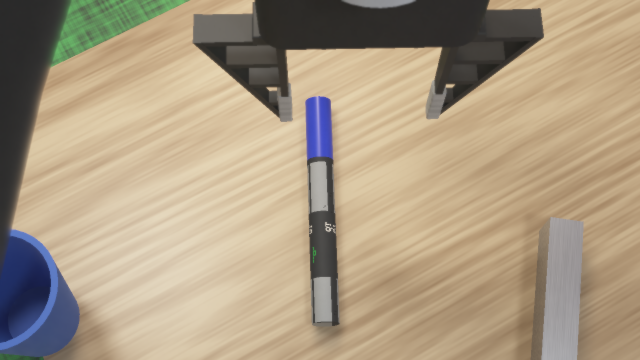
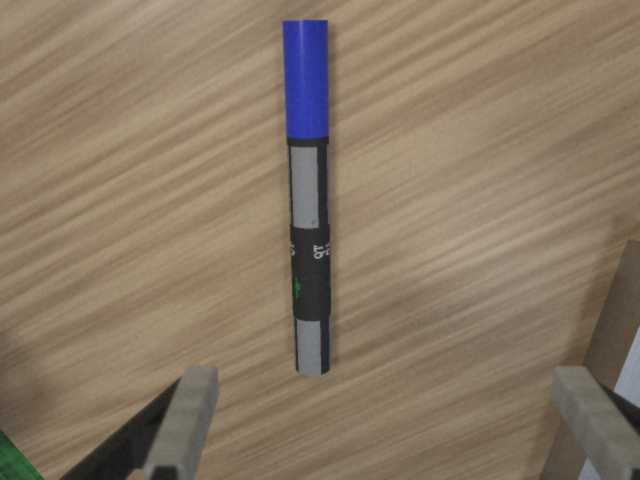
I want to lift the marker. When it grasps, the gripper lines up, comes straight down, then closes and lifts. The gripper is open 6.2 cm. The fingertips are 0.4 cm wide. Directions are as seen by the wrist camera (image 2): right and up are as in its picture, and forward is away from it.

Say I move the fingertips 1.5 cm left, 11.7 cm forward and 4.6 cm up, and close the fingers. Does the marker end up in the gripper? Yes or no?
Yes

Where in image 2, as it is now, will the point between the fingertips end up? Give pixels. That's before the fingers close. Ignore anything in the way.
(312, 189)
